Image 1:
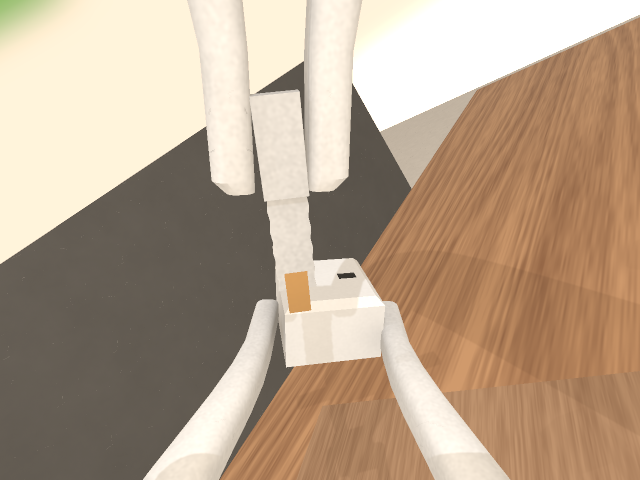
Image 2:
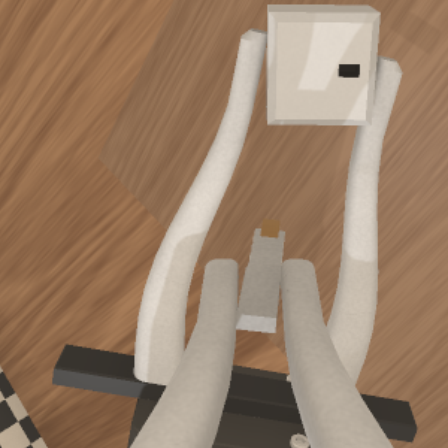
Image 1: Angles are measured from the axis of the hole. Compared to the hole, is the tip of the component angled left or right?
Right.
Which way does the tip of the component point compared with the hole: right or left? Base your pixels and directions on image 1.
Right
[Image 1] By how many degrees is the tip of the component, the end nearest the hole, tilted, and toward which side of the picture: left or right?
5° to the right
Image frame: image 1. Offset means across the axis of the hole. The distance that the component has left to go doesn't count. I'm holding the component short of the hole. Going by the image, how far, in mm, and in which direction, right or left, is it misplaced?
9.1 mm, left
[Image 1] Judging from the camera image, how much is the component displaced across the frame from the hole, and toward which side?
9.1 mm toward the left
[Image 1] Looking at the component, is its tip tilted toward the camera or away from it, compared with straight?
away
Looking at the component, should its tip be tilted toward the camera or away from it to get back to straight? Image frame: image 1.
toward
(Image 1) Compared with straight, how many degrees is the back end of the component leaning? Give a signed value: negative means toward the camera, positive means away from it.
-3°
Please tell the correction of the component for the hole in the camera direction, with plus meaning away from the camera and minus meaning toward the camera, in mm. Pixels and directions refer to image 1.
+32.7 mm
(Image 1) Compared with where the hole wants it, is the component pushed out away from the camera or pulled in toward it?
Pulled in
